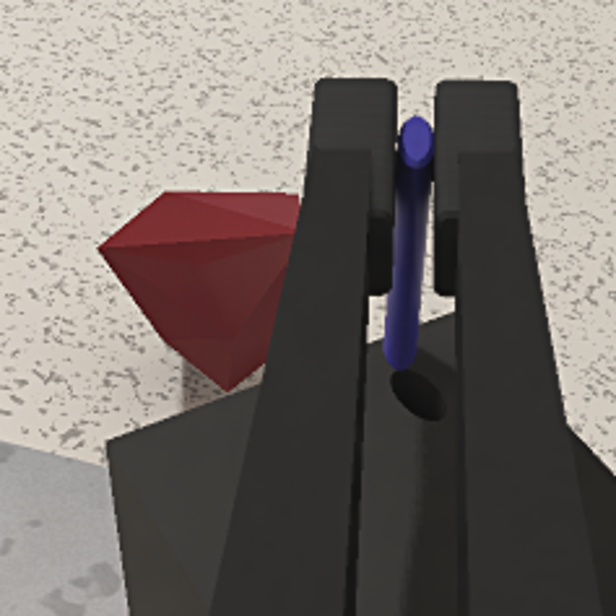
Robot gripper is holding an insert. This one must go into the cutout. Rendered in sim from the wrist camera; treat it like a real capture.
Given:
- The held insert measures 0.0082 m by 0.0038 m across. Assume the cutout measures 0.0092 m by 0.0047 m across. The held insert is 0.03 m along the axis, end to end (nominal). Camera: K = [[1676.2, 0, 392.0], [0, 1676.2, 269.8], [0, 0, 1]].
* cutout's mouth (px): (418, 394)
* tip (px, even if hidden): (400, 346)
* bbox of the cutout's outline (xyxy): [390, 369, 446, 421]
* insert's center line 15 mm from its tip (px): (408, 247)
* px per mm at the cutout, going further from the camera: 6.2
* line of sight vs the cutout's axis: 47°
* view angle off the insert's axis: 44°
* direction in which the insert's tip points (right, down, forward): [-0.05, 0.73, 0.68]
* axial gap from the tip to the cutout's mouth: 2 mm
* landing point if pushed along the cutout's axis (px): (399, 362)
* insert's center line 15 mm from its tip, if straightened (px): (401, 240)

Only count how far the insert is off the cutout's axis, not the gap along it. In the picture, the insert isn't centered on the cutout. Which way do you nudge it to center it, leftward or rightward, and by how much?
Rightward, 2 mm

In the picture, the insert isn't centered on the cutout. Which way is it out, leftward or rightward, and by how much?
Leftward, 2 mm

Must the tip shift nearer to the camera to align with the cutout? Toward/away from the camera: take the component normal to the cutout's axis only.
yes

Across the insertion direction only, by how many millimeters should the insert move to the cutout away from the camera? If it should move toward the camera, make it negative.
-5 mm

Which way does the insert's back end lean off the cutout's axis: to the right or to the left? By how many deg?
3° right

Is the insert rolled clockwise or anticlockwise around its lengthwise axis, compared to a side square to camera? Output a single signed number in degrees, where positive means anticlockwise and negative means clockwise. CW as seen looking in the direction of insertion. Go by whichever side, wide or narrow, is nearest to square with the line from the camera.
2

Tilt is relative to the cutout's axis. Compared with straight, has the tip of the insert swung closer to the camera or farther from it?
farther

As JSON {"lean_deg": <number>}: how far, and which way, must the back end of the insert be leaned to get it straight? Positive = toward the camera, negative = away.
{"lean_deg": -4}

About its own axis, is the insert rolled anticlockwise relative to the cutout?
no
